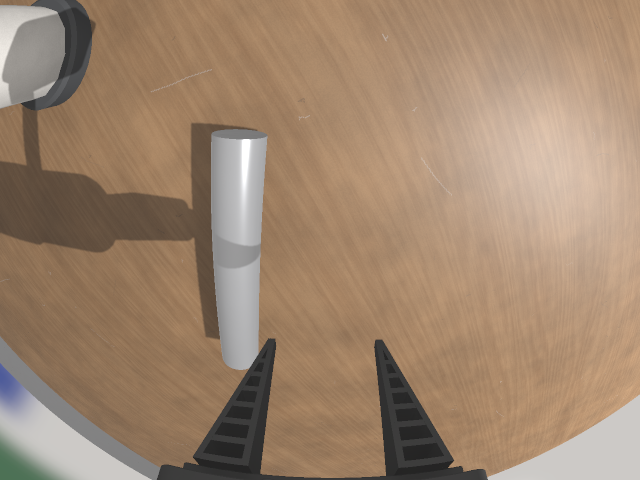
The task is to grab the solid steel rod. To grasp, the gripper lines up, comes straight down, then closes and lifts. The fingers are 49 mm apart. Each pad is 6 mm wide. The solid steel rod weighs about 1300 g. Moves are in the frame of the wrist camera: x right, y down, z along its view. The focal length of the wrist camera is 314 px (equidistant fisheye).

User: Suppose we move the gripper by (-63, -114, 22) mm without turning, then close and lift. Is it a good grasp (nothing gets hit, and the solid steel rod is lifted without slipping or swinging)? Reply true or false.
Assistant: false
